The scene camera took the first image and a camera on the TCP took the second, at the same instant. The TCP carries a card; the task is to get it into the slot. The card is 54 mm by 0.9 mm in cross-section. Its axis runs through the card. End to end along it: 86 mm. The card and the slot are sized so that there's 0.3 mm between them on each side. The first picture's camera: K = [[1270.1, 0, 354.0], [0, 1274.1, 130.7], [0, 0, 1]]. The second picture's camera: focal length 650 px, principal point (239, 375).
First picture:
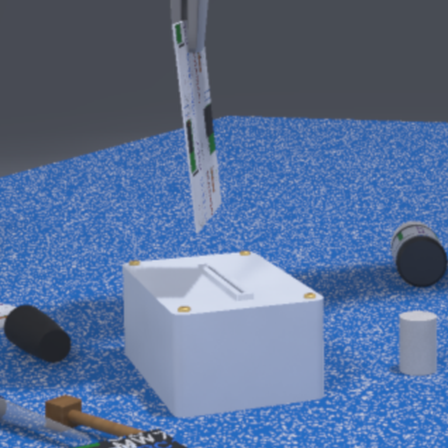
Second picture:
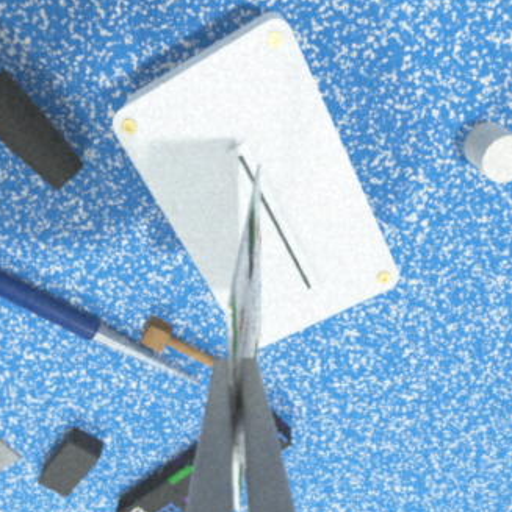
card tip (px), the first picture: (209, 217)
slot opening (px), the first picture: (224, 278)
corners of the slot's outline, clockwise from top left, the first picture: (206, 265), (209, 265), (244, 291), (241, 292)
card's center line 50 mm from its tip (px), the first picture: (196, 103)
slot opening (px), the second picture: (276, 226)
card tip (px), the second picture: (259, 249)
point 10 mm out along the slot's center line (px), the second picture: (278, 236)
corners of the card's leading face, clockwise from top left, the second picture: (257, 168), (260, 168), (261, 319), (259, 319)
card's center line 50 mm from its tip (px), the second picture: (247, 331)
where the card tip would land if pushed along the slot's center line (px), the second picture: (258, 222)
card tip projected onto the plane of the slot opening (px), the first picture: (210, 277)

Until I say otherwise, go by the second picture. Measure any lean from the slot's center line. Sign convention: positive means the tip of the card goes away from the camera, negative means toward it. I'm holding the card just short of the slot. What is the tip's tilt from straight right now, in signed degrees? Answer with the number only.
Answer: -3

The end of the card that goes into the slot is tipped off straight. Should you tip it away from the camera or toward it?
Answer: away

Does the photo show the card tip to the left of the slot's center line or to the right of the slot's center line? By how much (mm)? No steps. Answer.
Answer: left, 6.3 mm

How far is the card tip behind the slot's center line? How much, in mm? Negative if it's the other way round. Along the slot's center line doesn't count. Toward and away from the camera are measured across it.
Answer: -2.1

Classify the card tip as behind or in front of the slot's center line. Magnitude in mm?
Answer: in front, 2.1 mm

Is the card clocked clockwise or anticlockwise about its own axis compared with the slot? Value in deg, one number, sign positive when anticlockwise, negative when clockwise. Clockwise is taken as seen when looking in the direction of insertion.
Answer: -27

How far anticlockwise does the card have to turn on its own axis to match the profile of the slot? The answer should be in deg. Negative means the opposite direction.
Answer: 27

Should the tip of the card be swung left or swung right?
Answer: It should be swung left.

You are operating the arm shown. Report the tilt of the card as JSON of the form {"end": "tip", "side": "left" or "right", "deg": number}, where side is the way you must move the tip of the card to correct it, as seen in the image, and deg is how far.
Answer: {"end": "tip", "side": "left", "deg": 5}

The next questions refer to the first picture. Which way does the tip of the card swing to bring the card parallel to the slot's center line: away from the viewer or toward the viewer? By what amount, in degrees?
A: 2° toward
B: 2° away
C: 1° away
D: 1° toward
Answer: A

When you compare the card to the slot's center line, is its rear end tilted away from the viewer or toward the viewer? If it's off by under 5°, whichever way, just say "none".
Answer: none
